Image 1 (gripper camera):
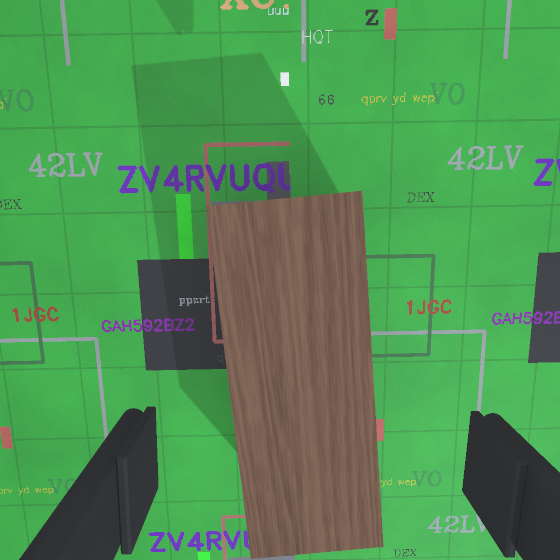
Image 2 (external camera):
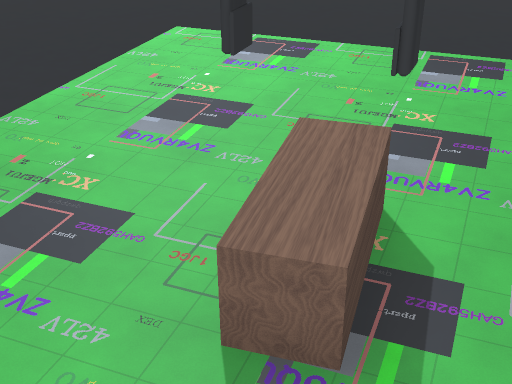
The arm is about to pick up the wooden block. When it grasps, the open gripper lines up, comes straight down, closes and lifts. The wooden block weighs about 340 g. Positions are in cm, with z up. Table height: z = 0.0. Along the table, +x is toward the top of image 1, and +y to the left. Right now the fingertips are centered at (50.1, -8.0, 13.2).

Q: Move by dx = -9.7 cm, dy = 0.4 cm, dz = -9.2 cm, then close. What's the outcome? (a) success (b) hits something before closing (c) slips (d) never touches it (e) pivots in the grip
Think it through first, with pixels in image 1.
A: Open fingertips: (211, 517) and (360, 518)
Their height above the table: 3.9 cm
Way in: a finger hits the wooden block at (374, 531).
Answer: b

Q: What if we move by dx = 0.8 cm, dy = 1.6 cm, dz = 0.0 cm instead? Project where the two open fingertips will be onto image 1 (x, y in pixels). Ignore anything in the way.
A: (90, 418) and (403, 422)

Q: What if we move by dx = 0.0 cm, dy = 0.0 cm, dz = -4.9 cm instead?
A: (195, 368) and (405, 371)

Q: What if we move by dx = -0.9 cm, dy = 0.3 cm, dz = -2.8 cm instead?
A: (173, 421) and (413, 424)

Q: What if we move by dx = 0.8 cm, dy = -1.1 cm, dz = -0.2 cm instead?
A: (203, 412) and (509, 416)

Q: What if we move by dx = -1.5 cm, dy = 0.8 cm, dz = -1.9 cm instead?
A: (150, 456) and (406, 459)

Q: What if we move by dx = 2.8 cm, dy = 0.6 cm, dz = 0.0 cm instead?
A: (124, 335) and (448, 340)

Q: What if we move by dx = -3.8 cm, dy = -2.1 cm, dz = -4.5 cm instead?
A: (254, 471) and (459, 473)
